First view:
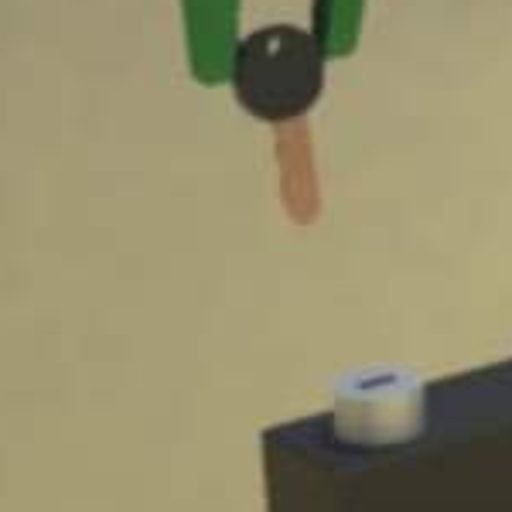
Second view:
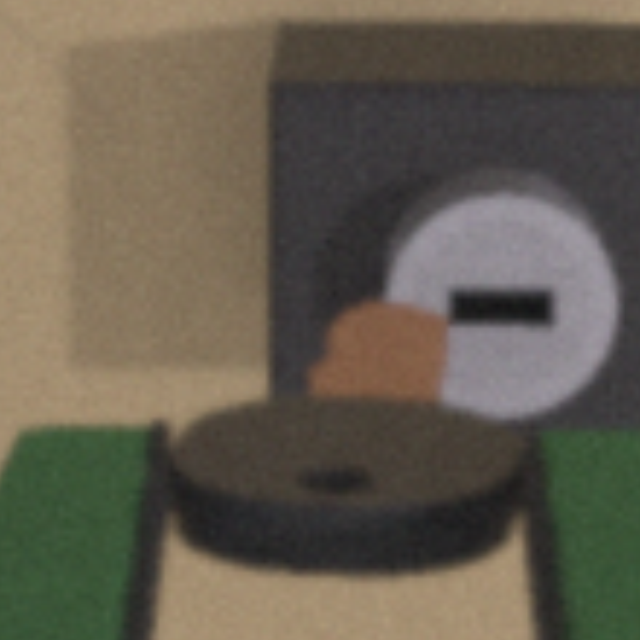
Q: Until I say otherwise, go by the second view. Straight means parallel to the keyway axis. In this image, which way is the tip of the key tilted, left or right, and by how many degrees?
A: Right, 5 degrees
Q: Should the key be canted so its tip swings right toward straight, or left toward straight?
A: Left
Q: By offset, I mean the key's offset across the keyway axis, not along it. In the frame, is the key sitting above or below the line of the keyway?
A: Above
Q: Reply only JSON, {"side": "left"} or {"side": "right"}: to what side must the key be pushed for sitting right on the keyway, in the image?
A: {"side": "right"}
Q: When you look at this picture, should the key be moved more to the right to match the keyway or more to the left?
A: right
